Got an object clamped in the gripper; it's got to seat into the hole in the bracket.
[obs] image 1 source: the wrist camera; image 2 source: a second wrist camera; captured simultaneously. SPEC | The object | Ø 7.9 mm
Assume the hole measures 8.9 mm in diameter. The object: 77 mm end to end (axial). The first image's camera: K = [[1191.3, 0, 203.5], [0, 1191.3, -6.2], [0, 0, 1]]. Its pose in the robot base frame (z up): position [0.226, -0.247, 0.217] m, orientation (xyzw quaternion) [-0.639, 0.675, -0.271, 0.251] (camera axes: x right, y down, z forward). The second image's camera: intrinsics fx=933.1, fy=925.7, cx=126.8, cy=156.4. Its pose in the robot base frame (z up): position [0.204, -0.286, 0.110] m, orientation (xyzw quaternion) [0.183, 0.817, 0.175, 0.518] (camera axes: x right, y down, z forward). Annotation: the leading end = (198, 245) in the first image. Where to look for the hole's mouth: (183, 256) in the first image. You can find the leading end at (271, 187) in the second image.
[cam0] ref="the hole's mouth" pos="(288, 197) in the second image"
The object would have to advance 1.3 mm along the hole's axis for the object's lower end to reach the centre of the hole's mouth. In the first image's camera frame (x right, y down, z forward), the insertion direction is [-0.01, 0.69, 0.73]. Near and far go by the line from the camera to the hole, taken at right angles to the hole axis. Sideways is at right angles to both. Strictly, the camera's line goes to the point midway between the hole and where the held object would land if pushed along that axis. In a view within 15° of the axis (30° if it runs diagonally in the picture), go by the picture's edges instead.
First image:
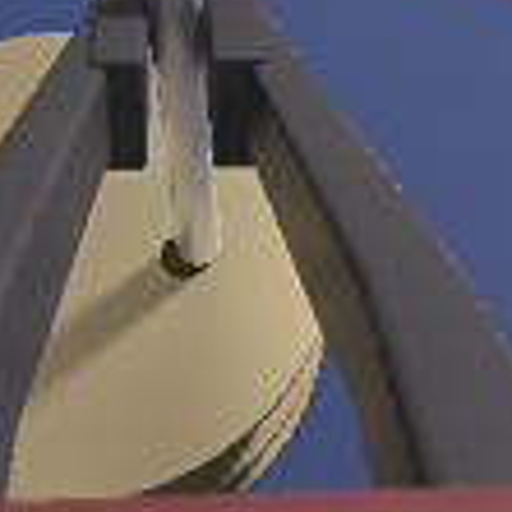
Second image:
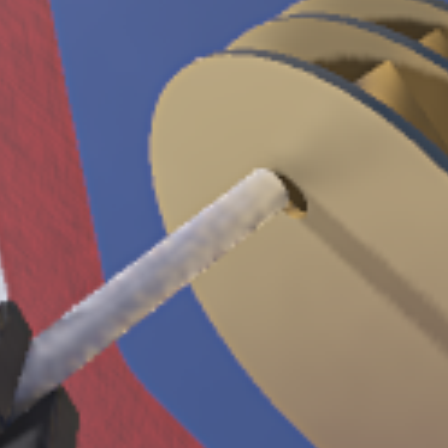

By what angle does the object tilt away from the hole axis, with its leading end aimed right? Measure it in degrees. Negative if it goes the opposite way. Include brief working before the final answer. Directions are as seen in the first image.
Leading end at (198, 245)
50 mm back along its center line: (180, 67)
If it were straight, that would be at (200, 67)
The difference has a component of 19.9 px left
At about 6.68 px/mm, that's 19.9 / 6.68 = 3.0 mm
Its rear end leans asin(3.0 / 50) = 3° that way, so its leading end points right
=> 3

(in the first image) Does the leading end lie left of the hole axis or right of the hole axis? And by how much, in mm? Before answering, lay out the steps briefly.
Leading end at (198, 245), hole at (183, 256)
Gap along the axis ≈ 1.3 mm
Pushed straight in, it lands at (198, 249)
Its miss has a component of 14.8 px right
Scale that way ≈ 5.54 px/mm
Offset = 14.8 / 5.54 = 2.7 mm
=> Right, 2.7 mm
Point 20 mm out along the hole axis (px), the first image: (183, 193)
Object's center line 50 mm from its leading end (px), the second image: (39, 366)
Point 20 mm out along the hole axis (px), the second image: (200, 257)
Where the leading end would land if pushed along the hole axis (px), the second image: (276, 184)
